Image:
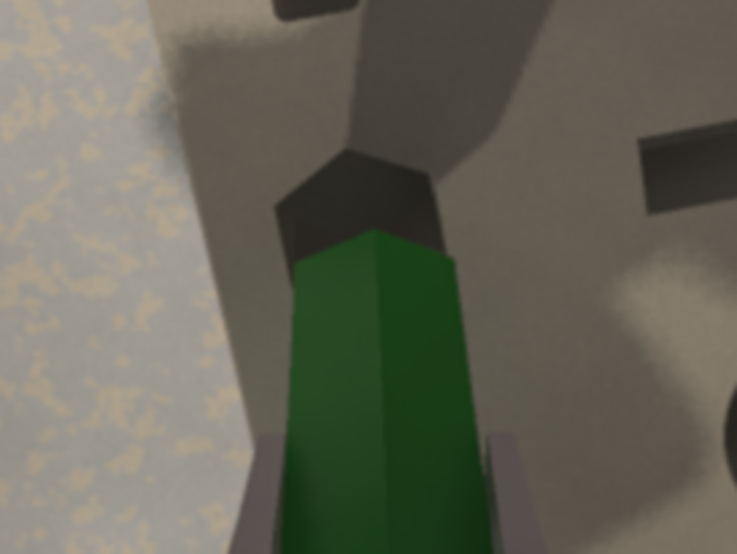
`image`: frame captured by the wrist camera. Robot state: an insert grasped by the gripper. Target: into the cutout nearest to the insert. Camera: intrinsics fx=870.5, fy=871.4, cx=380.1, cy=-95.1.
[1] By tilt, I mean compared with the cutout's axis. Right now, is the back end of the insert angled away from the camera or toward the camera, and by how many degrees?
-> Away from the camera, 20 degrees

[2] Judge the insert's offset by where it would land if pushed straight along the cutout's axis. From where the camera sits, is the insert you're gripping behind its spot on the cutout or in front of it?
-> Behind

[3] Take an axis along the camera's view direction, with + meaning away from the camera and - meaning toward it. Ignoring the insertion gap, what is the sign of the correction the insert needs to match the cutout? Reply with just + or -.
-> -

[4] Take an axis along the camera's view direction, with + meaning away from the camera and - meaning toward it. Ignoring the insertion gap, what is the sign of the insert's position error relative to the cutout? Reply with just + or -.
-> +

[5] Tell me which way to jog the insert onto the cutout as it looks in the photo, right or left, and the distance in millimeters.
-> Left, 1 millimeter

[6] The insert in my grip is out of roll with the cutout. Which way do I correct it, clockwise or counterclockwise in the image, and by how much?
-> Counterclockwise, by 9°.

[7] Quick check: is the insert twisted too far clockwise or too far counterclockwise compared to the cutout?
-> clockwise

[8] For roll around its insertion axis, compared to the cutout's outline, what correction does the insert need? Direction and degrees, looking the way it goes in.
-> Counterclockwise 9°

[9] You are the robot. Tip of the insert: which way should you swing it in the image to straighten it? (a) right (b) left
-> b

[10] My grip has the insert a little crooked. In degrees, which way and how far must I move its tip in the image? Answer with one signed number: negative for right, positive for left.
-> 2°
